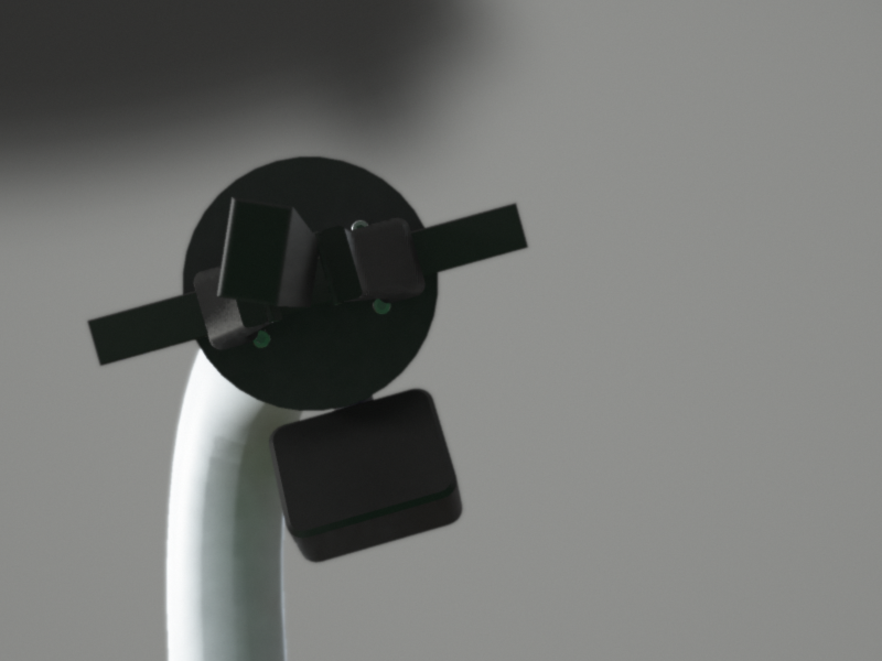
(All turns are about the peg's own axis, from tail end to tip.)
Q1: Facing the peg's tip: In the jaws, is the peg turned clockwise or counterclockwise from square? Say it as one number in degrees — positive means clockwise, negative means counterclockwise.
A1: 24

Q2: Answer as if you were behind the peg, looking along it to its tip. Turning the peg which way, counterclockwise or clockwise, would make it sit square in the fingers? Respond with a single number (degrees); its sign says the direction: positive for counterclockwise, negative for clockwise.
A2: -24

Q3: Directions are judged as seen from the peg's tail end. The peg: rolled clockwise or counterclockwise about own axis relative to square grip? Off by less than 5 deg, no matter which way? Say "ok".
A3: counterclockwise

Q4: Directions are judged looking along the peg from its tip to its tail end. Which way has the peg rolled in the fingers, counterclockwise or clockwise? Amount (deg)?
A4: clockwise, 24 deg
